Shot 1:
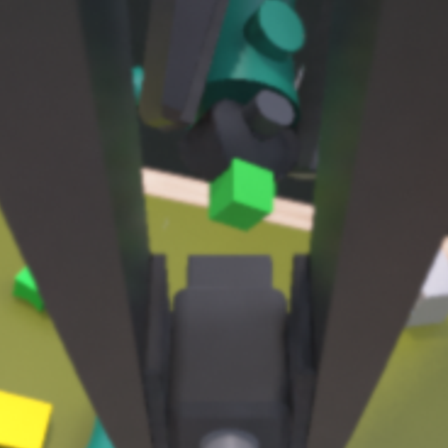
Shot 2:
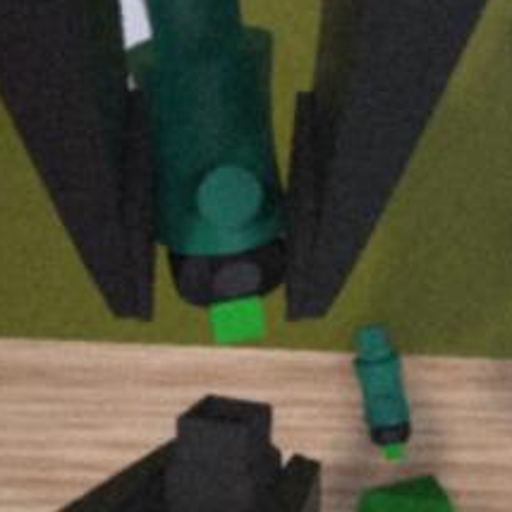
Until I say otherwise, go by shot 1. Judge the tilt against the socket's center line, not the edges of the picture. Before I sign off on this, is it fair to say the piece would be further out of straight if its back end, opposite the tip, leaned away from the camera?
No

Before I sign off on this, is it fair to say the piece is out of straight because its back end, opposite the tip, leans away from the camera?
No

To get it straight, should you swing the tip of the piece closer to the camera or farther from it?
closer

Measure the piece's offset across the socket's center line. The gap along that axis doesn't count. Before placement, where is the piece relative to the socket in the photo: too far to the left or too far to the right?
It's too far to the right.

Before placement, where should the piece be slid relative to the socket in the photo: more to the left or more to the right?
It should be slid more to the left.
